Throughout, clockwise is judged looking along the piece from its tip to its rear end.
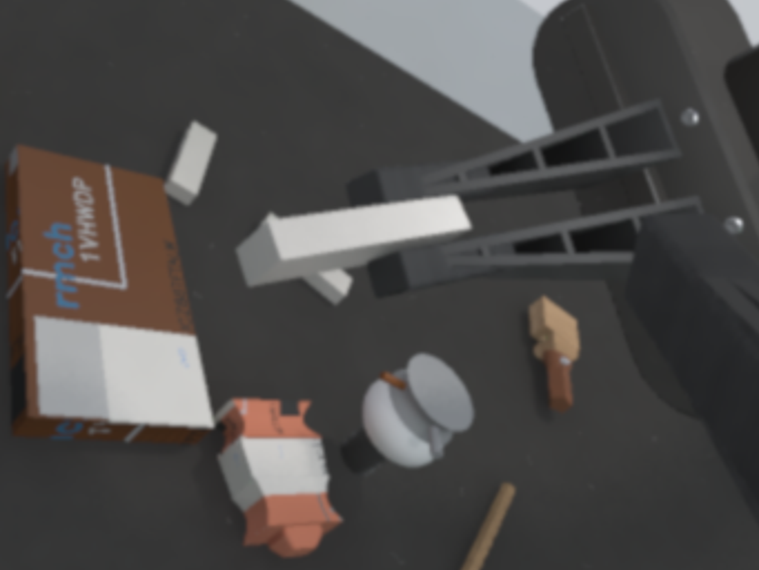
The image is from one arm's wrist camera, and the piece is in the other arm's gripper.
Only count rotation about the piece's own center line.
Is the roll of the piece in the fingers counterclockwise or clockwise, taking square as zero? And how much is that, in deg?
counterclockwise, 10.1°
